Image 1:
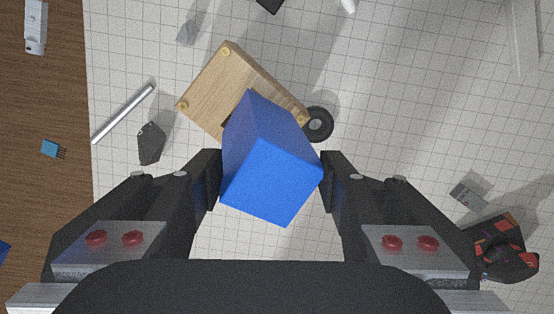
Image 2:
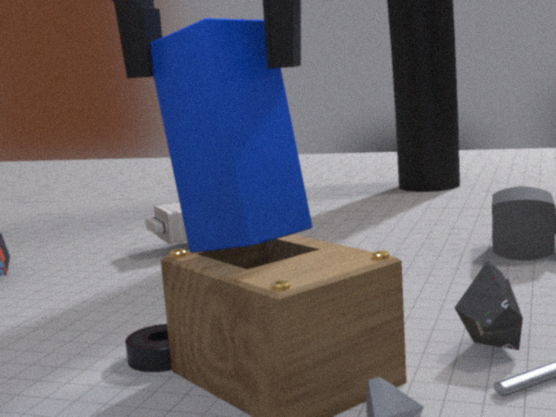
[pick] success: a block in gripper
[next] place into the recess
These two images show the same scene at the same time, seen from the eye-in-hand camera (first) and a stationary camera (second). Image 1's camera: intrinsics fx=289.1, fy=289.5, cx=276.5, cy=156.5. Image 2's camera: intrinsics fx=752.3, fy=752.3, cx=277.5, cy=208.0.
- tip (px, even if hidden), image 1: [256, 122]
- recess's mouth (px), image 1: [255, 123]
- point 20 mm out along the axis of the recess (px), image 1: [252, 130]
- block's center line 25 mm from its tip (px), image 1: [260, 135]
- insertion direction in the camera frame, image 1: [0.01, -0.33, 0.94]
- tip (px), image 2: [251, 241]
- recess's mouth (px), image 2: [257, 251]
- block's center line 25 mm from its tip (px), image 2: [239, 180]
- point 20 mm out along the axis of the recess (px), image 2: [253, 203]
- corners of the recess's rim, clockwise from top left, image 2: [195, 253], [266, 236], [320, 249], [247, 269]
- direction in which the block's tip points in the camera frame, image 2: [0.20, 0.98, 0.04]
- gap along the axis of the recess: 5.1 mm
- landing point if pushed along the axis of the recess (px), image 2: [252, 253]
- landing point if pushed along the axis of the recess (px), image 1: [257, 120]
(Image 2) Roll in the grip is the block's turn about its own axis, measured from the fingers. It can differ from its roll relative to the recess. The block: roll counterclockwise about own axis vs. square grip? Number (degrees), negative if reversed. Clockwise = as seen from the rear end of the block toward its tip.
-31
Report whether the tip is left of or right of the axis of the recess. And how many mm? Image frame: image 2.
2.1 mm left
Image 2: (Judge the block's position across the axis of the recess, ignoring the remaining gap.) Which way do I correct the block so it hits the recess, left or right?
right
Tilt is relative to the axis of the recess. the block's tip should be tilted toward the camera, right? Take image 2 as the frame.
no
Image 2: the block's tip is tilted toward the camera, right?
yes
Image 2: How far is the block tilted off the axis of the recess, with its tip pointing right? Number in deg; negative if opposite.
7
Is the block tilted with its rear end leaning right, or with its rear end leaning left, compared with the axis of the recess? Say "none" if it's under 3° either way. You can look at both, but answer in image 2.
left
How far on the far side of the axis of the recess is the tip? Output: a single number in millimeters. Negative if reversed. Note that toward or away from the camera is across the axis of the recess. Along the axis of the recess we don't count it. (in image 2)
-1.6
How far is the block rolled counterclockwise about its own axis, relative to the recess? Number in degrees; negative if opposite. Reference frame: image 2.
10
